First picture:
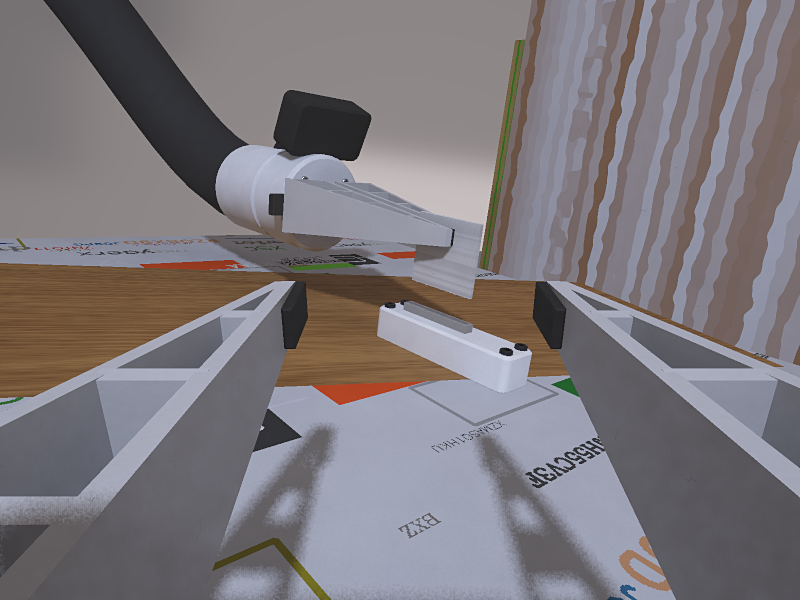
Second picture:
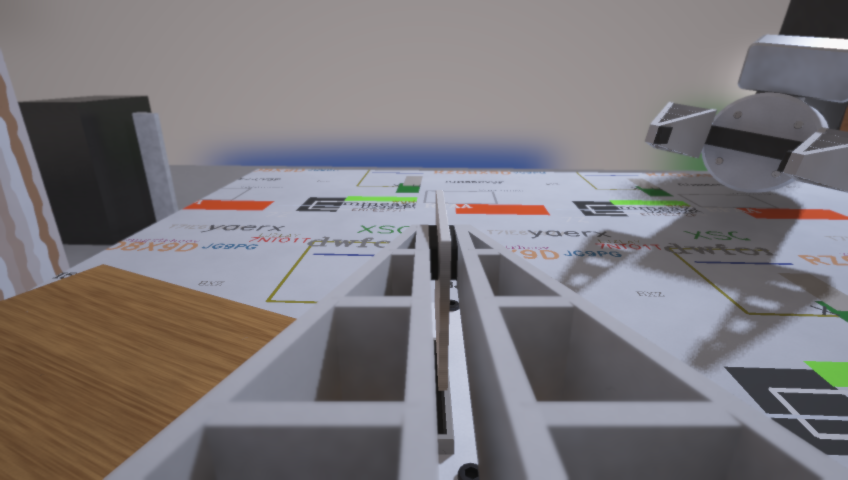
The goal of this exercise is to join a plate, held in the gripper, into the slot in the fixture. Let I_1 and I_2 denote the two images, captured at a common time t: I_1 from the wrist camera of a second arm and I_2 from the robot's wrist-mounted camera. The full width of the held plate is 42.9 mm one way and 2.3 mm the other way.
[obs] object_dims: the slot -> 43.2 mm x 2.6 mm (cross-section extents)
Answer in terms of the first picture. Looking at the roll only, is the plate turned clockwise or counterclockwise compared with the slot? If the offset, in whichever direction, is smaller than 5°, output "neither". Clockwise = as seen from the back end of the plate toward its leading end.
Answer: neither

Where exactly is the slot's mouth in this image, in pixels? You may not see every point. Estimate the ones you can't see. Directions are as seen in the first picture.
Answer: (437, 312)

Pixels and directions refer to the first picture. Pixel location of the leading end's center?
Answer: (440, 288)

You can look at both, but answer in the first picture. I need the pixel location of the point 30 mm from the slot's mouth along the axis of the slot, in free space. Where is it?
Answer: (444, 260)

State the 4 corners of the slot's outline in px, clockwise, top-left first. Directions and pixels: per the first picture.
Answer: (408, 302), (411, 301), (468, 323), (465, 324)

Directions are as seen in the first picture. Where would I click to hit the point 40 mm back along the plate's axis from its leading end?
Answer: (450, 217)

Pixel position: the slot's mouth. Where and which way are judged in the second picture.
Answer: (439, 380)

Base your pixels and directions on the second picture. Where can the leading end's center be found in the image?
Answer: (440, 341)

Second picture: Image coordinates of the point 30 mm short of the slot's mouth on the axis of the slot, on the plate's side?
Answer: (440, 292)

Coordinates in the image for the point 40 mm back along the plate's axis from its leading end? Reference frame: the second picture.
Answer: (442, 211)

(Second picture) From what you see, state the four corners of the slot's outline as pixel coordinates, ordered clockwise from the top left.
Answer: (433, 339), (441, 339), (447, 434), (437, 434)

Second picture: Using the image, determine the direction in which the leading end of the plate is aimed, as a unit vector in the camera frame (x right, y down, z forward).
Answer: [0.00, 0.93, 0.36]

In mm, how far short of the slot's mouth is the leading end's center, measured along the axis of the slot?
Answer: 14 mm

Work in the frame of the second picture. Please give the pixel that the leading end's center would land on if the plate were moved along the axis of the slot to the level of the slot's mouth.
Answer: (439, 380)

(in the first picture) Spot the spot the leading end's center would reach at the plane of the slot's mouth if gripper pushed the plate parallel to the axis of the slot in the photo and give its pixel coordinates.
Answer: (437, 312)
